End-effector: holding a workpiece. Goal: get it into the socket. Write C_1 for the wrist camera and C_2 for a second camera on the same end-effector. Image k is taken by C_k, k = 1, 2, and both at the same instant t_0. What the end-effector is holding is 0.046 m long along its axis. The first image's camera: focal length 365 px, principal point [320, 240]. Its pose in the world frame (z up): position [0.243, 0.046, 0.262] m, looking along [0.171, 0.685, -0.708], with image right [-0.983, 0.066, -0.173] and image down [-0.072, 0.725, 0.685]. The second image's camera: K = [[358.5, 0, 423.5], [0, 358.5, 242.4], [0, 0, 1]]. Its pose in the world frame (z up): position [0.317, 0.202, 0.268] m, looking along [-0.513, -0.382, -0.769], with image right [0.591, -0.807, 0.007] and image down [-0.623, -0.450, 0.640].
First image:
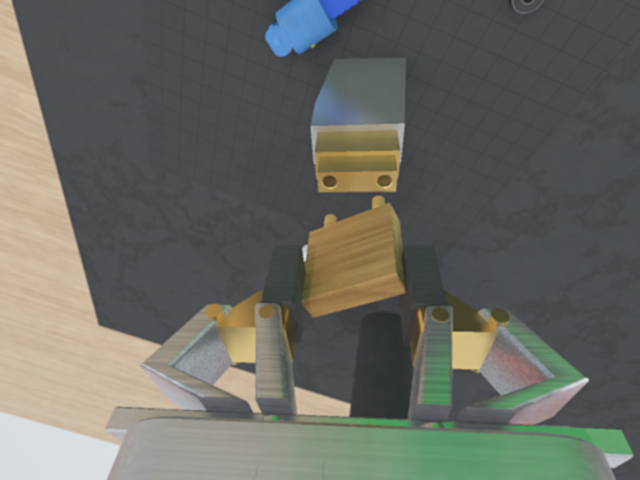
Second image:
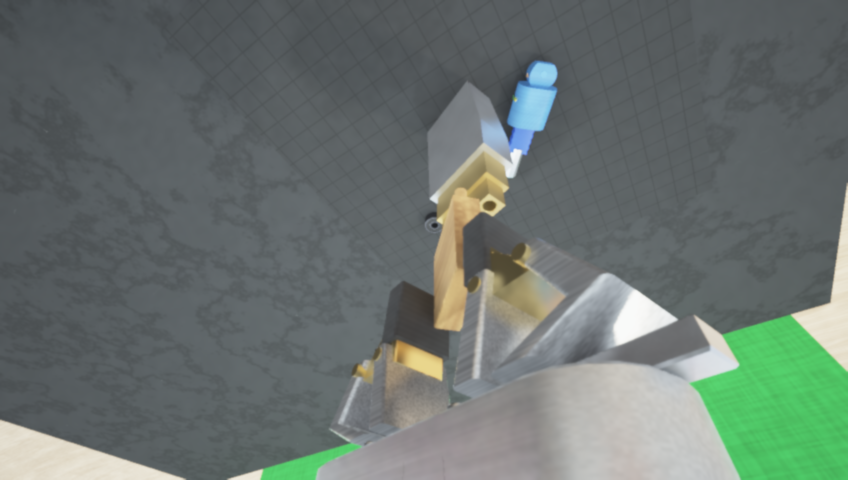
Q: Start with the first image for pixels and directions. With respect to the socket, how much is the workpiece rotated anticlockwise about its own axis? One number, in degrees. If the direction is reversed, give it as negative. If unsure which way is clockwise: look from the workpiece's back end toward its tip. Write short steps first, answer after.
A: Across its tip, its midline runs from [326, 219] to [383, 197]
Matched to the socket, that would run from [322, 209] to [386, 209]
So it's rolled about 26° anticlockwise
=> +26
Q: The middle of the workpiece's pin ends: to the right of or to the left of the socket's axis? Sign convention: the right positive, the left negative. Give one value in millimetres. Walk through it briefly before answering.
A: Tip at [354, 209], socket at [356, 181]
Gap along the axis ≈ 3.2 mm
Pushed straight in, it lands at [354, 204]
Its miss has a component of 2.7 px to the left
Scale that way ≈ 2.46 px/mm
Offset = 2.7 / 2.46 = 1.1 mm
=> -1.1
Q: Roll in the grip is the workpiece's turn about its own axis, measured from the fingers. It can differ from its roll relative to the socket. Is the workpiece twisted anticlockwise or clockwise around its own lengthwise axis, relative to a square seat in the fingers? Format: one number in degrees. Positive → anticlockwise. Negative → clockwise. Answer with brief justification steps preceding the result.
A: Across its tip, its midline runs from [326, 219] to [383, 197]
Square in the fingers, that would run from [322, 209] to [386, 209]
So it's rolled about 26° anticlockwise
=> +26
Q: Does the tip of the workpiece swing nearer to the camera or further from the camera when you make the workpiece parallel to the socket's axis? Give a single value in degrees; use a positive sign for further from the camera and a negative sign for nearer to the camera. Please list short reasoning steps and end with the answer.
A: Tip at [354, 209]
30 mm back along its center line: [352, 261]
If it were straight, that would be at [353, 262]
The difference has a component of 1.2 px nearer to the camera
At about 1.94 px/mm, that's 1.2 / 1.94 = 0.6 mm
Its back end leans asin(0.6 / 30) = 1° that way, so its tip points further from the camera
=> -1
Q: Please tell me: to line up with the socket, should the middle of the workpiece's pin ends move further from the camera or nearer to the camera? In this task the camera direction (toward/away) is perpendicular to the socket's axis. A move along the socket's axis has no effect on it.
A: Nearer
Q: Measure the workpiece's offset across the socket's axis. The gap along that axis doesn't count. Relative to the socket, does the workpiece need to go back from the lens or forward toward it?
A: Forward toward the lens, 11.3 mm.
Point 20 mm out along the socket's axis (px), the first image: [356, 214]
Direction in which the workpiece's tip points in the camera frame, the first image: [0.09, -0.67, 0.73]
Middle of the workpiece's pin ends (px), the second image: [454, 212]
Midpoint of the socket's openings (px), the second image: [472, 221]
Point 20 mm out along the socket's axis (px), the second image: [474, 254]
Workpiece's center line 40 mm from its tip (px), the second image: [457, 287]
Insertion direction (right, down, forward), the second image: [0.05, -0.70, 0.71]
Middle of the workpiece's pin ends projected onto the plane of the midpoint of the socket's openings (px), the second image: [453, 207]
